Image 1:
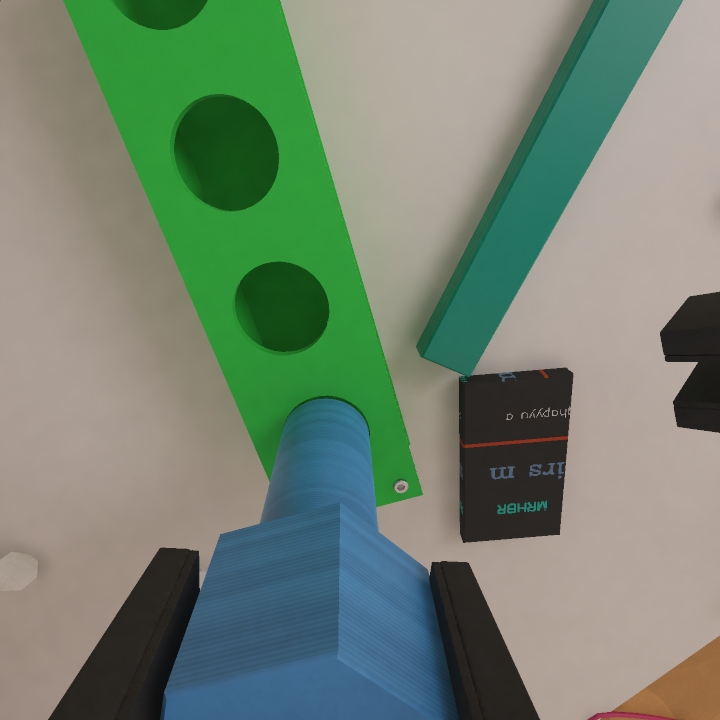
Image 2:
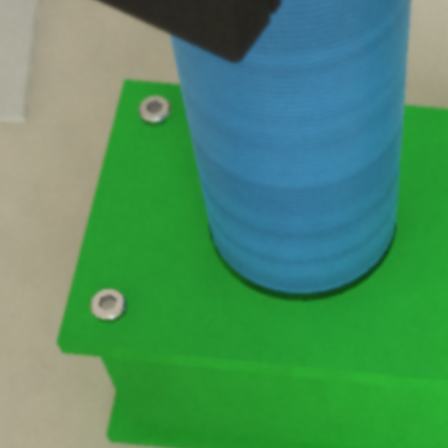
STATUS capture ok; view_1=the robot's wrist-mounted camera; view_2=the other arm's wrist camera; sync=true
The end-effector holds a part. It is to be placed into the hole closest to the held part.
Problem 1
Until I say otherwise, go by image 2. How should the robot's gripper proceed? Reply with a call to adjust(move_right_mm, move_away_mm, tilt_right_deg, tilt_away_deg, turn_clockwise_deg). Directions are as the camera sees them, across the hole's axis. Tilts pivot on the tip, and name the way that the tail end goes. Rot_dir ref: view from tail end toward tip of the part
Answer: adjust(-0.1, -0.1, 0, 0, 0)
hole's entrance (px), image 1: (326, 435)
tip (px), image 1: (325, 438)
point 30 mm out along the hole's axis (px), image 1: (321, 502)
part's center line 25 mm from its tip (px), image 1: (321, 493)
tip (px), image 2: (303, 212)
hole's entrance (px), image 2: (303, 219)
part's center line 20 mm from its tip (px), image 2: (295, 108)
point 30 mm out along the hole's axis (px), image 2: (291, 54)
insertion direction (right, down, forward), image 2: [-0.01, 0.42, 0.91]
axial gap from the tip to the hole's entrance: 1.5 mm
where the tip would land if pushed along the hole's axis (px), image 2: (303, 219)
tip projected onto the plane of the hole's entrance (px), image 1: (326, 435)
